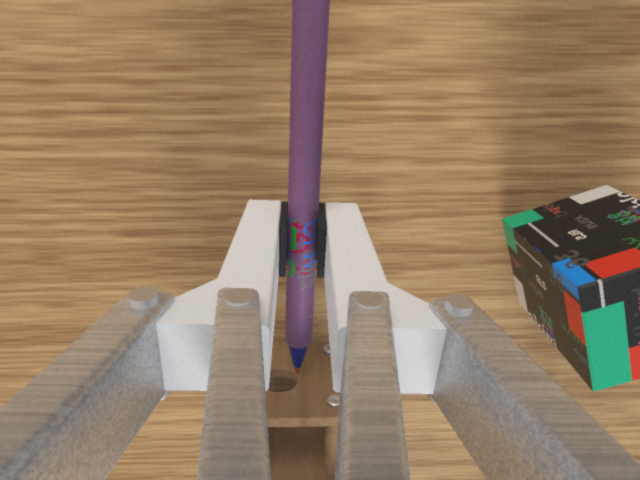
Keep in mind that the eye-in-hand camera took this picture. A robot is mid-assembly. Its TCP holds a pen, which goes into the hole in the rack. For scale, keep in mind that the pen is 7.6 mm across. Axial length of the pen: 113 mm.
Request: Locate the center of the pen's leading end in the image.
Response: (297, 373)
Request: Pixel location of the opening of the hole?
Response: (280, 378)
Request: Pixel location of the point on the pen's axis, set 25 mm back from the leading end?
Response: (299, 303)
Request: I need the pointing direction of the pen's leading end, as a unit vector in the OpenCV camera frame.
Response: [-0.05, 0.89, 0.45]
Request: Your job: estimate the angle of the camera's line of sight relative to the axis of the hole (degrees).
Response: 51
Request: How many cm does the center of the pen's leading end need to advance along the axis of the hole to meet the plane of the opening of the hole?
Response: 0.16 cm
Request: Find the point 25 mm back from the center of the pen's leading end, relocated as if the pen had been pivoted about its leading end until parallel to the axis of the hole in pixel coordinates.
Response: (296, 299)
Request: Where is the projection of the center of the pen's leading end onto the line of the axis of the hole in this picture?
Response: (279, 374)
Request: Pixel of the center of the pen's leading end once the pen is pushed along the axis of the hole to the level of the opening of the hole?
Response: (297, 378)
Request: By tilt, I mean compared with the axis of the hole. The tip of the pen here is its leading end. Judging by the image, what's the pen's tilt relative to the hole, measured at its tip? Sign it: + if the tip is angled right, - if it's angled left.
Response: -2°
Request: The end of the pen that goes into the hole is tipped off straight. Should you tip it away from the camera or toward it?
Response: toward
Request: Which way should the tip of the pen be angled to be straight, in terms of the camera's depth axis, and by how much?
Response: Toward the camera, 5°
